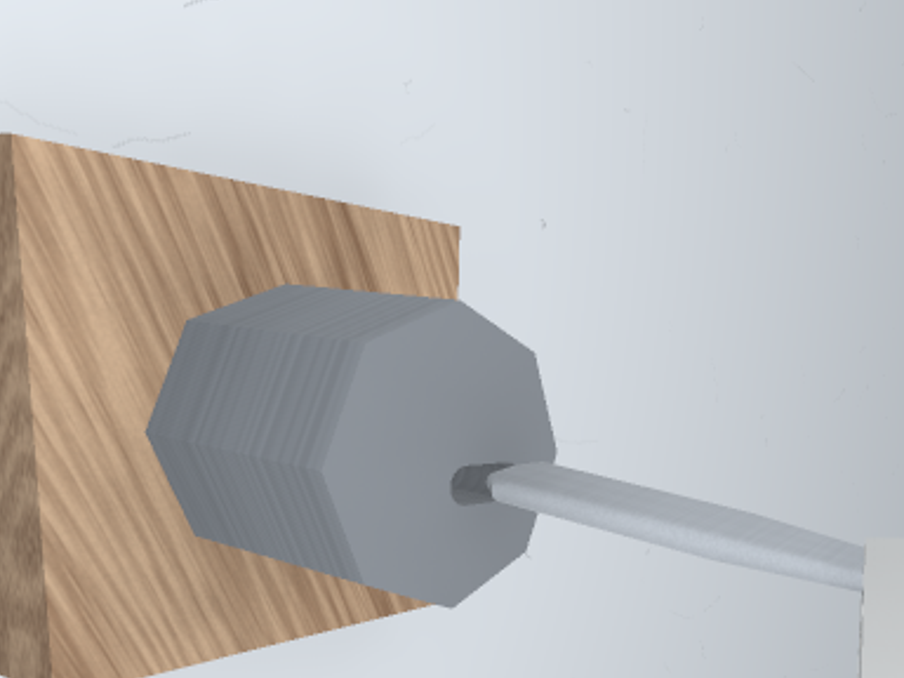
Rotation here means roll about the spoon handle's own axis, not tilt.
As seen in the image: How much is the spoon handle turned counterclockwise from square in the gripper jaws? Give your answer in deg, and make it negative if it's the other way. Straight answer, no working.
-8
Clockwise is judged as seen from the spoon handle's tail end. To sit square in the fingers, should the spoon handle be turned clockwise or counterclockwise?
counterclockwise
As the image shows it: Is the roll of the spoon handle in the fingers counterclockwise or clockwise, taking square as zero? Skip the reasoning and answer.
clockwise
